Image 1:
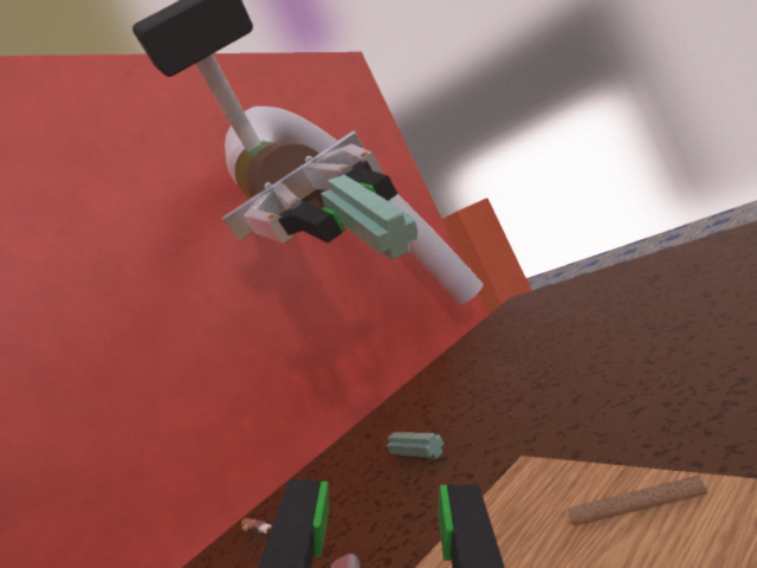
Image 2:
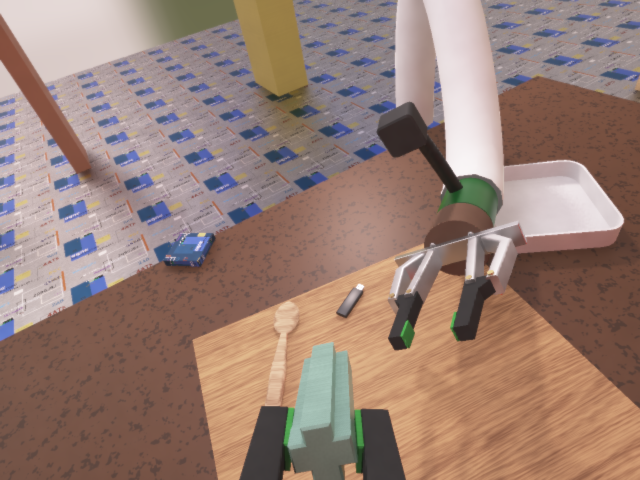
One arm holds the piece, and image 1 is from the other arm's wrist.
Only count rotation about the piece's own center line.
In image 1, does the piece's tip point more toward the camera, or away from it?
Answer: toward
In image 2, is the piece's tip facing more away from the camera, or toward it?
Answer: away
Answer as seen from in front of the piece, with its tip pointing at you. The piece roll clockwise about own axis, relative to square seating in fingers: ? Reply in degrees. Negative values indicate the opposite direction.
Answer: 14
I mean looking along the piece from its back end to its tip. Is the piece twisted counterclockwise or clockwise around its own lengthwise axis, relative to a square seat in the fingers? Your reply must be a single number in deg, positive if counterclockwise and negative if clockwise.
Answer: 14
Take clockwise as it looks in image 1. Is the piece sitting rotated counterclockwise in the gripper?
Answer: no
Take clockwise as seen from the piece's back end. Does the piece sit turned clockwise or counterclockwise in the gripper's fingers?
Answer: counterclockwise
